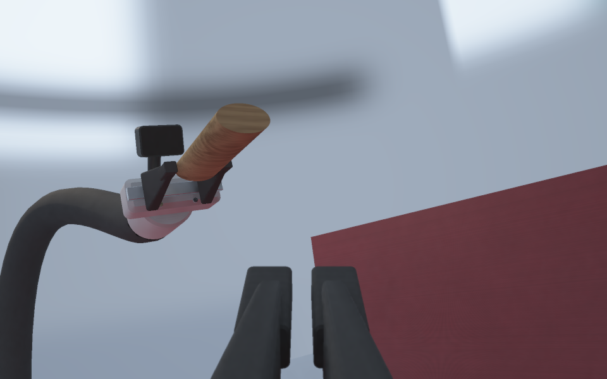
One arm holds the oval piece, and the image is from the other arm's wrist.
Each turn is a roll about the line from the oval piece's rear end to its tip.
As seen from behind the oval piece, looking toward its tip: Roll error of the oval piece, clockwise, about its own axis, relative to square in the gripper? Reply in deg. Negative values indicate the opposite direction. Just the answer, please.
-5
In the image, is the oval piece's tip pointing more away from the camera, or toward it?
toward
